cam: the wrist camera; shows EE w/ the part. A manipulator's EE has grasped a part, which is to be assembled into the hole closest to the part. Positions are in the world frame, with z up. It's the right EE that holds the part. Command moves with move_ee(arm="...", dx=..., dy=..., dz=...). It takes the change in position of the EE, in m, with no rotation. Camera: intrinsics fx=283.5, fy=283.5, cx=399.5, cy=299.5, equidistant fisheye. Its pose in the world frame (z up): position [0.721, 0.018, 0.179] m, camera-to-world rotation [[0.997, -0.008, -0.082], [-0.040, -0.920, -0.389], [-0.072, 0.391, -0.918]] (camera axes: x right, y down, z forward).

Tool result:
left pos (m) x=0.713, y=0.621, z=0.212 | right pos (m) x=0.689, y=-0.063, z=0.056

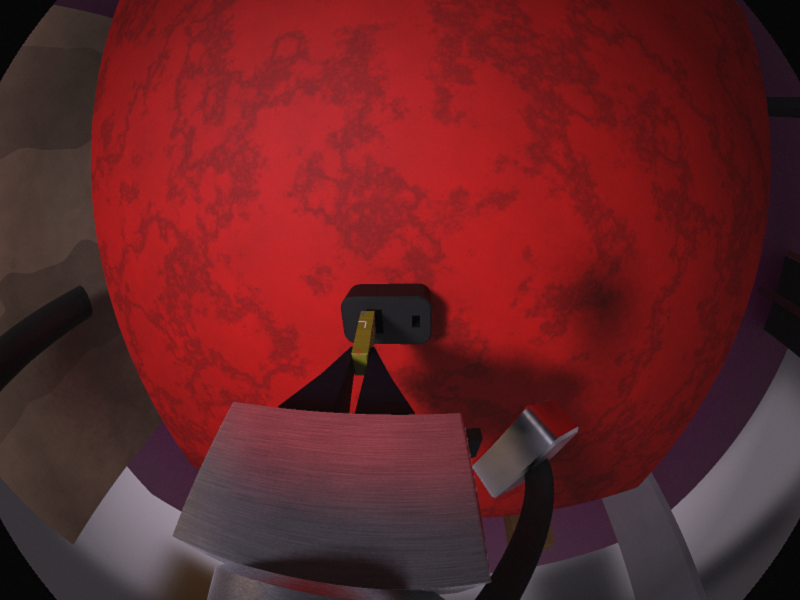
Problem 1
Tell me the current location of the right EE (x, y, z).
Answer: x=0.689, y=-0.063, z=0.056

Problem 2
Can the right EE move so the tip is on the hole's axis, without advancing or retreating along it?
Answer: move_ee(arm="right", dx=0.003, dy=-0.002, dz=0.000)
